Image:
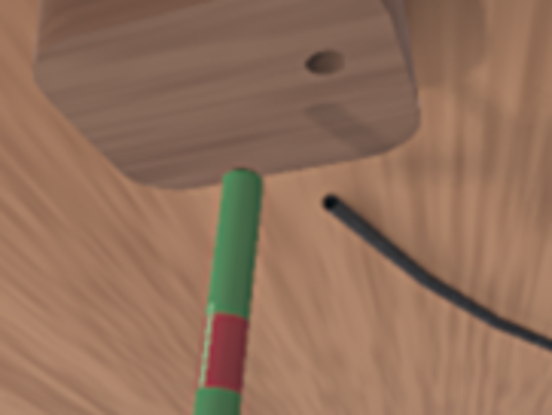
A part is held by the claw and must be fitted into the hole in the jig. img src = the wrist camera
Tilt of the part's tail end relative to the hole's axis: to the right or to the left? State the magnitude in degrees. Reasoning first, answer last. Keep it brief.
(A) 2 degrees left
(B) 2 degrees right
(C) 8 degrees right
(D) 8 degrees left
Tip at [244, 175]
20 mm back along its center line: [226, 331]
If it were straight, that would be at [250, 331]
The difference has a component of 24.0 px to the left
At about 8.82 px/mm, that's 24.0 / 8.82 = 2.7 mm
Its tail end leans asin(2.7 / 20) = 8° that way, so its tip points to the right
Final answer: D
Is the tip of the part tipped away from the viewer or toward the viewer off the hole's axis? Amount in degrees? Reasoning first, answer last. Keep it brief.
If it were straight, the part would be seen about 62° from end-on
It's seen about 63° from end-on
Its tail end leans 63 - 62 = 1° away from the viewer, so its tip points toward the viewer
Final answer: toward, 1 degree
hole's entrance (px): [326, 63]
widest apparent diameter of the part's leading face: 31 px
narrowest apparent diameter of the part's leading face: 14 px
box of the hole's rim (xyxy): [305, 50, 347, 75]
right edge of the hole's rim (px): [347, 61]
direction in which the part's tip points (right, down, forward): [0.13, -0.87, 0.47]
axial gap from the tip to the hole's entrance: 16.6 mm
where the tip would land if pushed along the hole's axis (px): [240, 65]
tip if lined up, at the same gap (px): [336, 173]
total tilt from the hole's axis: 8 degrees
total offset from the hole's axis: 11.4 mm
